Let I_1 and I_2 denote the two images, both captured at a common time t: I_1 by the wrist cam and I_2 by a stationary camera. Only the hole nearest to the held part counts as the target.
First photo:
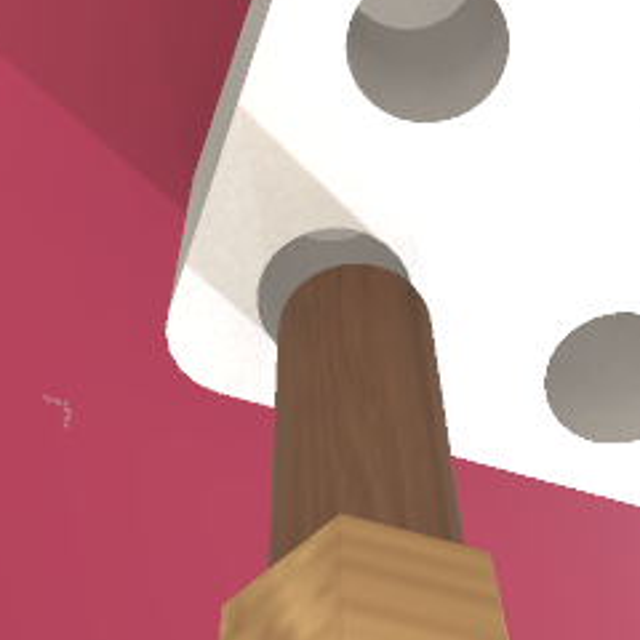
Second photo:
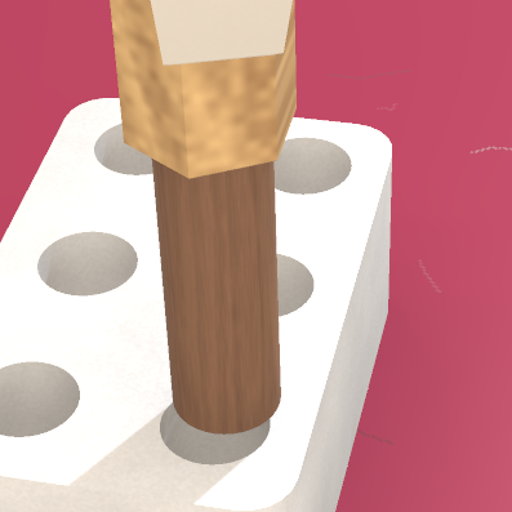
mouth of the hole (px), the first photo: (335, 298)
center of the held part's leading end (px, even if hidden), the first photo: (354, 325)
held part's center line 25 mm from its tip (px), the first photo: (360, 438)
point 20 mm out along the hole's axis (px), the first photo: (337, 383)
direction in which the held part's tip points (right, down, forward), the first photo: [-0.07, -0.34, 0.94]
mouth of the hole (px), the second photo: (214, 424)
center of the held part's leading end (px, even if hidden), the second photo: (227, 404)
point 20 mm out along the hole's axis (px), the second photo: (209, 336)
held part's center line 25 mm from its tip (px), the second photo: (220, 291)
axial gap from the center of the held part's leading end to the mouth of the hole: 2.3 mm
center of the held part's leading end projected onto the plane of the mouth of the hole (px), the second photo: (227, 414)
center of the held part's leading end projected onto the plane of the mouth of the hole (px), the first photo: (354, 316)

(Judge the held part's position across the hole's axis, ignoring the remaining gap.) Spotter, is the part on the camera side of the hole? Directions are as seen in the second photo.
No

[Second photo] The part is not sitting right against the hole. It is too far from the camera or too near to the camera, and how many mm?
Too far from the camera, by 2.4 mm.

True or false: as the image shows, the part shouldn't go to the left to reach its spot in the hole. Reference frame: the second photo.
False

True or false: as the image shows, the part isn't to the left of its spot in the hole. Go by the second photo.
True

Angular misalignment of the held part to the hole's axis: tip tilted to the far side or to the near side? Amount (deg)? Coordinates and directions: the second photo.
0 degrees
